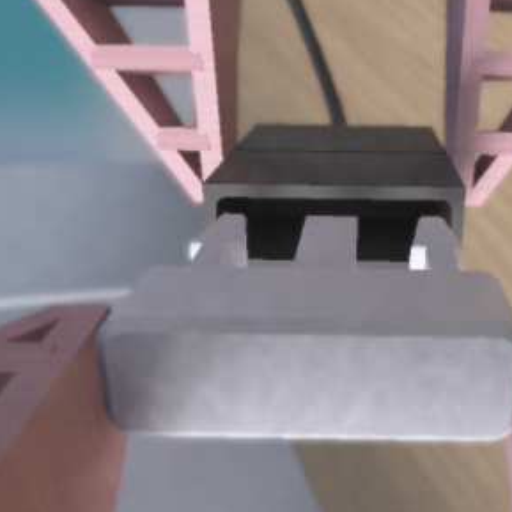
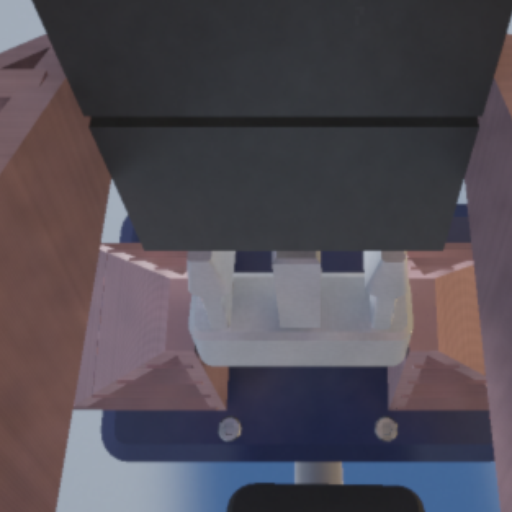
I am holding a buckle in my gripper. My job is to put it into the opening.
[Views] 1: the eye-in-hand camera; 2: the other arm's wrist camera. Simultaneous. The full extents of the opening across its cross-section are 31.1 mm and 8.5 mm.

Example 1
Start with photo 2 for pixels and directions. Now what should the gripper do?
It's lined up and straight, so push it straight in.
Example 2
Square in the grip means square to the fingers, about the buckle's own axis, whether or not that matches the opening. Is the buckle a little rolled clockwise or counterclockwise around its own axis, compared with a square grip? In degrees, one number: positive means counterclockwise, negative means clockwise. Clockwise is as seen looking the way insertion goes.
0
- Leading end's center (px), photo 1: [332, 246]
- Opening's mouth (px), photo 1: [334, 230]
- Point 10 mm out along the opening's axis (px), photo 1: [331, 252]
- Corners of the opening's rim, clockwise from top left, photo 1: [214, 196], [453, 200], [449, 262], [219, 259]
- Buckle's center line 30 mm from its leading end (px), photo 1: [317, 346]
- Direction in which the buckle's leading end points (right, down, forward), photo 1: [0.01, -0.42, 0.91]
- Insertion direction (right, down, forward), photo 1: [0.00, -0.41, 0.91]
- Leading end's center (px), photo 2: [297, 233]
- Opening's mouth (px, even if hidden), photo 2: [295, 206]
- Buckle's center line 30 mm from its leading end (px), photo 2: [302, 318]
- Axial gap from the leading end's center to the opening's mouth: 7.2 mm
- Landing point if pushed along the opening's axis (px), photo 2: [295, 205]
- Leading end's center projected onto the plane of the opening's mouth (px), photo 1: [334, 230]
